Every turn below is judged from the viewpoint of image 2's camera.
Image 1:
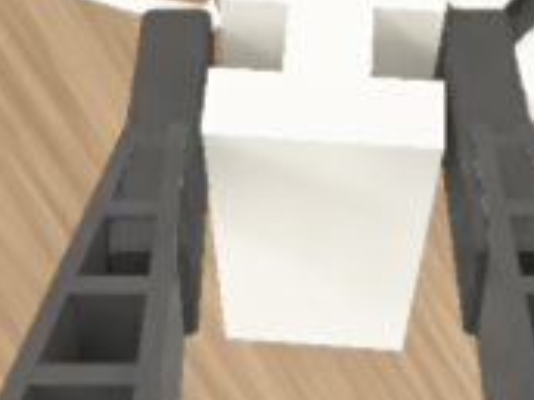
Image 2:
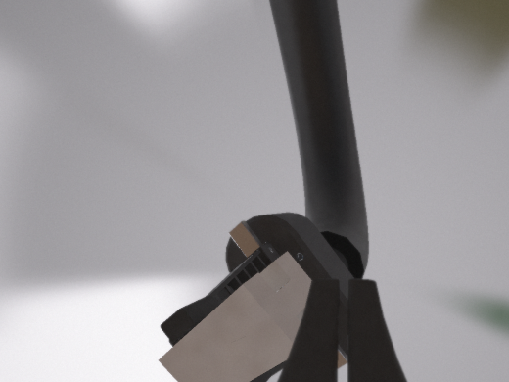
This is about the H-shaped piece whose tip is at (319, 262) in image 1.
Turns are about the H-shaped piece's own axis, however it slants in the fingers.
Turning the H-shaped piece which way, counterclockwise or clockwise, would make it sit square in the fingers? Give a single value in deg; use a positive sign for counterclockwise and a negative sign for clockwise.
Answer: -4
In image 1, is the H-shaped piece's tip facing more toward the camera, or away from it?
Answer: Away
